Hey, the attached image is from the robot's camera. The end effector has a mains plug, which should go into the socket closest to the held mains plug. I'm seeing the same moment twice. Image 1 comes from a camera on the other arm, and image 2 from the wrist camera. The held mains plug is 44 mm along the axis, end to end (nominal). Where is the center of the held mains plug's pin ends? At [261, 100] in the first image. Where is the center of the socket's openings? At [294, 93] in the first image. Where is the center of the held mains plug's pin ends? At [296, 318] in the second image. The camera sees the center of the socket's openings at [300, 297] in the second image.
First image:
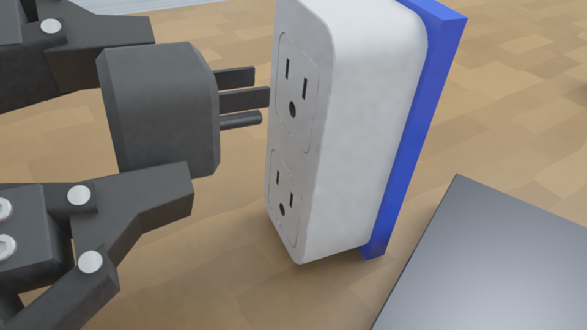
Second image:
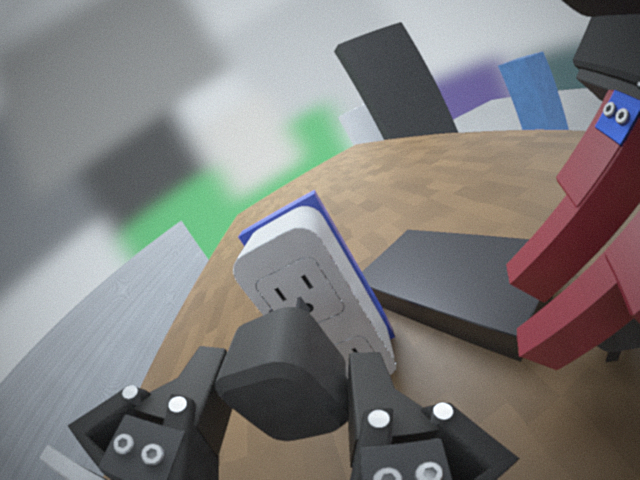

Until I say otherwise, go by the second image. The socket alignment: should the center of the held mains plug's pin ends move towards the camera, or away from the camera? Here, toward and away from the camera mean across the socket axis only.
Towards
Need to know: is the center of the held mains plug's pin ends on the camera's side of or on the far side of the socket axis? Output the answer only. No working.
Far side
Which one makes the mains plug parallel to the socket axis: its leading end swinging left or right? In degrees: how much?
0°
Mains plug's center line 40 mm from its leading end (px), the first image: [123, 121]
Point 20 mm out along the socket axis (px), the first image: [231, 102]
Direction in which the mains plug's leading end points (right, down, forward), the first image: [0.91, -0.19, 0.36]
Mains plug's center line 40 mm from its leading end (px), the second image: [283, 404]
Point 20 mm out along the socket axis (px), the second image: [295, 329]
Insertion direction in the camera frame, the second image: [0.02, -0.38, 0.92]
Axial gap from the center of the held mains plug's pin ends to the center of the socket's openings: 9.9 mm
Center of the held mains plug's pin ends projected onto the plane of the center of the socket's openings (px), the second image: [298, 303]
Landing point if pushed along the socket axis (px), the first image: [290, 96]
